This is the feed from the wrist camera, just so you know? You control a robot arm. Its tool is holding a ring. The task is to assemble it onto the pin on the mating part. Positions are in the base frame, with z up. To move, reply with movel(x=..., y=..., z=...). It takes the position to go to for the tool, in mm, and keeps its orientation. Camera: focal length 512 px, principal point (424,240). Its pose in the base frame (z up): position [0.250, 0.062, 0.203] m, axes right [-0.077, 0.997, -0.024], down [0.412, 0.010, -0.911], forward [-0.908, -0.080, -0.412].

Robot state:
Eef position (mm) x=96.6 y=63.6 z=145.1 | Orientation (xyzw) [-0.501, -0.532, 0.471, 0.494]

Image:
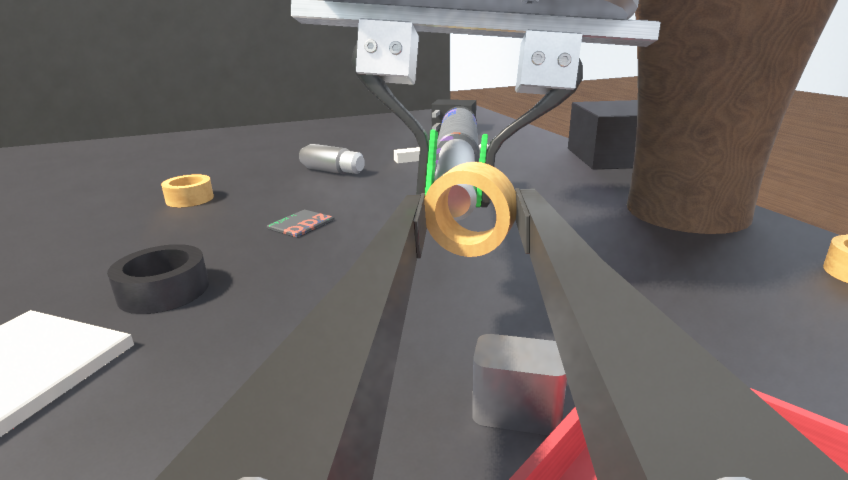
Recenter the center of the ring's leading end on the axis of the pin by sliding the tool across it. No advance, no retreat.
movel(x=96.6, y=56.2, z=144.5)
